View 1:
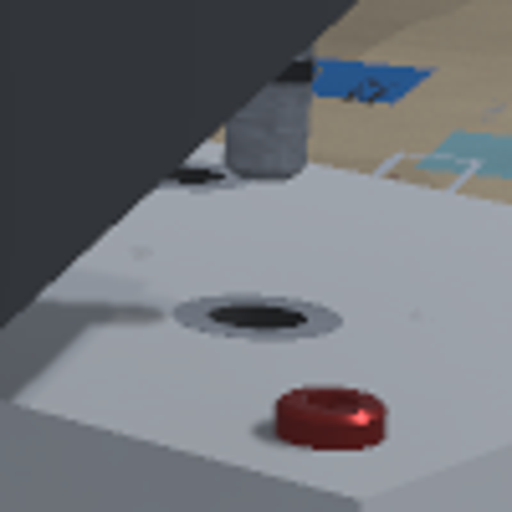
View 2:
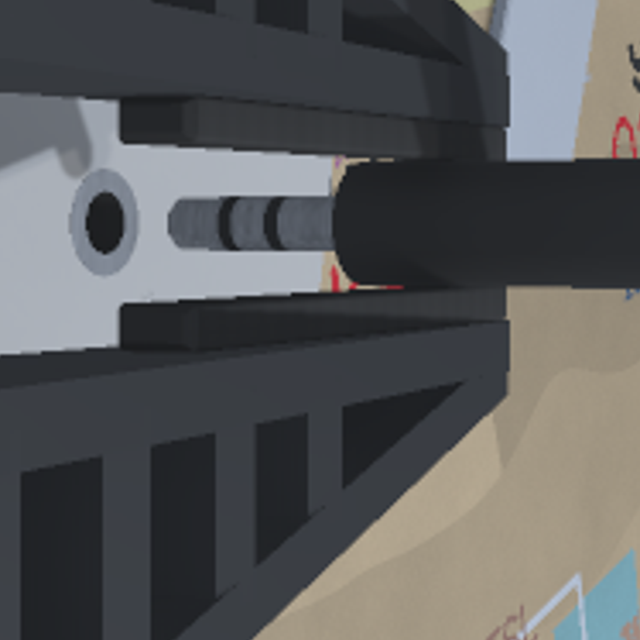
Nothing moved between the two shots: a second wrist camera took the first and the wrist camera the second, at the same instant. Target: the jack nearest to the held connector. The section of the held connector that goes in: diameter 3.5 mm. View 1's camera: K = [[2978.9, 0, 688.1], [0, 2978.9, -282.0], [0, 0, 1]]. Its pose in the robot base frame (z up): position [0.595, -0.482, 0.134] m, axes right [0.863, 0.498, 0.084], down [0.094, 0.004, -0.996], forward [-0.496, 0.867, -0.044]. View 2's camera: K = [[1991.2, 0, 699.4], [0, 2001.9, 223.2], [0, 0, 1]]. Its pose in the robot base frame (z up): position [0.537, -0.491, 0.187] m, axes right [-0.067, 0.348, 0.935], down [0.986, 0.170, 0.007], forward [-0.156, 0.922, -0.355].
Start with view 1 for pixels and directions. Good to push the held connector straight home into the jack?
Yes. It's lined up and straight, so push it straight in.
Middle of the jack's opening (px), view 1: (257, 317)
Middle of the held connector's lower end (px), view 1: (263, 175)
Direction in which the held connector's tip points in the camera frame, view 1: [-0.08, 1.00, 0.03]
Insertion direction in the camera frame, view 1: [-0.08, 1.00, 0.04]
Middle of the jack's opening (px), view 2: (105, 222)
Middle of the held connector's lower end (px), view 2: (177, 223)
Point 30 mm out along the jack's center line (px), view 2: (503, 226)
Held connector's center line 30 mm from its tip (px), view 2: (593, 223)
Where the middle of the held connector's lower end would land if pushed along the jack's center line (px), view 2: (100, 223)
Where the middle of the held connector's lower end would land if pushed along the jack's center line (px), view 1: (252, 319)
